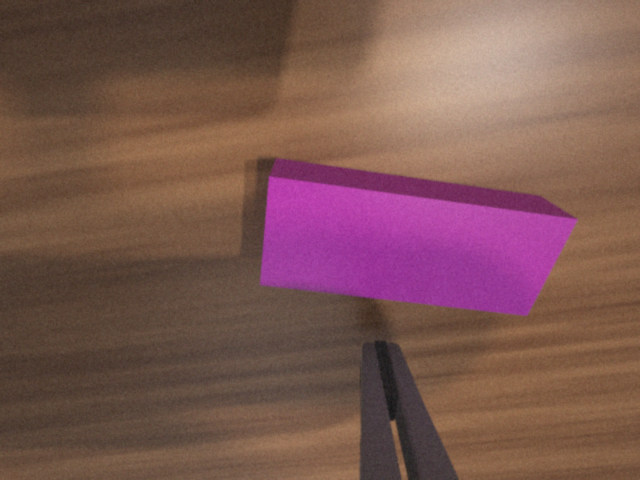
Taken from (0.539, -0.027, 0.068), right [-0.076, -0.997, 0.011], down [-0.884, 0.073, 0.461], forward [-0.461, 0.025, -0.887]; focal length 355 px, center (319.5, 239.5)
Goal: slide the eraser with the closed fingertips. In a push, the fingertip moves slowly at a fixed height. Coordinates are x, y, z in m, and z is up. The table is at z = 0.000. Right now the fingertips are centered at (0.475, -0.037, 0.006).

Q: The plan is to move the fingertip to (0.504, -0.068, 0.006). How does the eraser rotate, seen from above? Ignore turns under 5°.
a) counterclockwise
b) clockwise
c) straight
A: a

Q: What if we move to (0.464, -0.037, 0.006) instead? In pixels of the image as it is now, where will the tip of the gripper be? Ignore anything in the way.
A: (378, 384)

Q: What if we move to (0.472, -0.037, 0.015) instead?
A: (385, 397)

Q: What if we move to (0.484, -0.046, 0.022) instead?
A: (439, 380)
